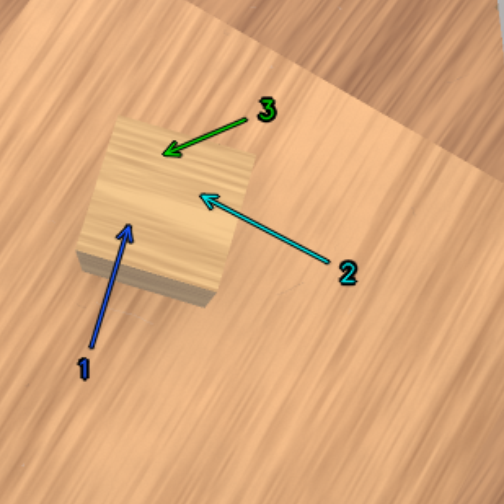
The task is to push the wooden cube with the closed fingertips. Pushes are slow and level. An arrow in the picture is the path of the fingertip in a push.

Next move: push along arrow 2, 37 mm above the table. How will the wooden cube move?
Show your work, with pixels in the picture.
The push goes from (327, 262) to (202, 196).
In the picture, it goes mostly left.
The center of mass is at (163, 216).
The push's line passes above the center of mass.
Pushing left, above the center of mass, turns it counterclockwise.
Answer: It slides, and turns counterclockwise by about 25° (seen from above).
